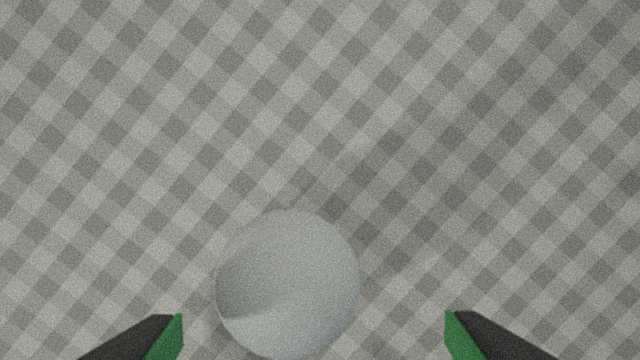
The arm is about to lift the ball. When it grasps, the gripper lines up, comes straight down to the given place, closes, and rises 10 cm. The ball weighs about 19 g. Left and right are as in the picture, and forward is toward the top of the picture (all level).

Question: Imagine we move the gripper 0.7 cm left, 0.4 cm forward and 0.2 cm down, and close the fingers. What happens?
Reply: It slips out of the fingers as they lift.

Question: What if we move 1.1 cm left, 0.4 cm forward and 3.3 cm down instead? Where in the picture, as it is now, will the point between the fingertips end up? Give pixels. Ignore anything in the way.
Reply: [278, 266]

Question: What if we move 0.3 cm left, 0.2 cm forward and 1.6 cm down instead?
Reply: [304, 294]
